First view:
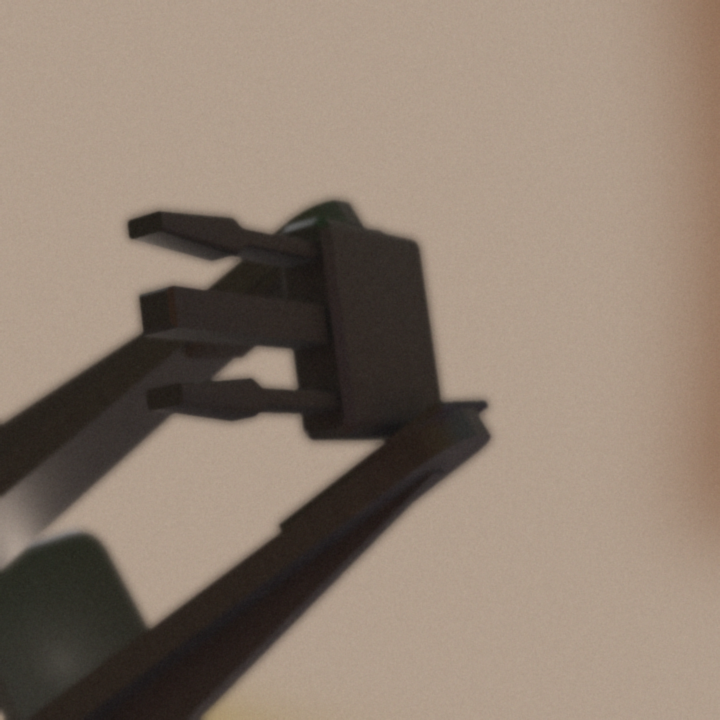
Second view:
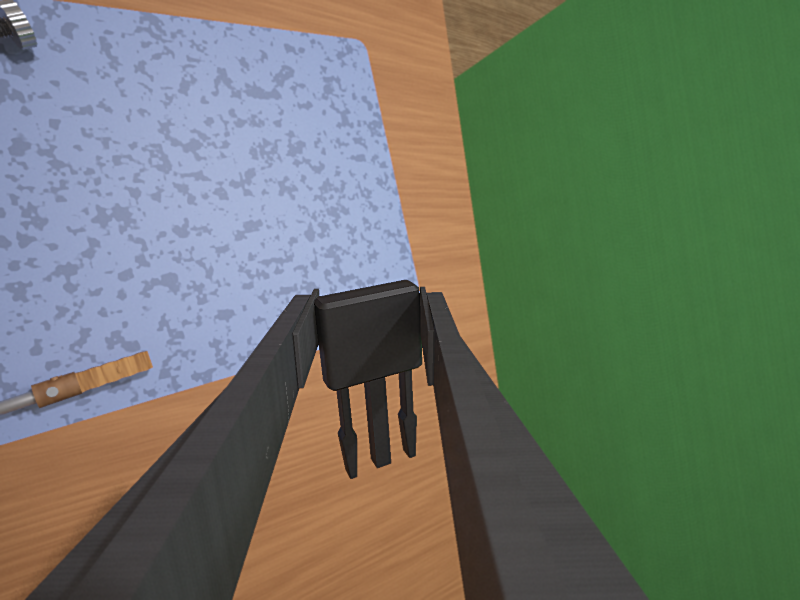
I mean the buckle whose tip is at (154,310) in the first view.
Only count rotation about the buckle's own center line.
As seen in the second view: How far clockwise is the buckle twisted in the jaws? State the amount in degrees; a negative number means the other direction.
-24

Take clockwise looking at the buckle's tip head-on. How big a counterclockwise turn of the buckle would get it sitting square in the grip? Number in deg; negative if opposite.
24

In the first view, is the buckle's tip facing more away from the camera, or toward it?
toward

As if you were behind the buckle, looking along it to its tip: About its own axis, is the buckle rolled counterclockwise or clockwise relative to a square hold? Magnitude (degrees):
24° counterclockwise

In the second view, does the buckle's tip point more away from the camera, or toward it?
away

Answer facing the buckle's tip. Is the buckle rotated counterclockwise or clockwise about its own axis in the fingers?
clockwise
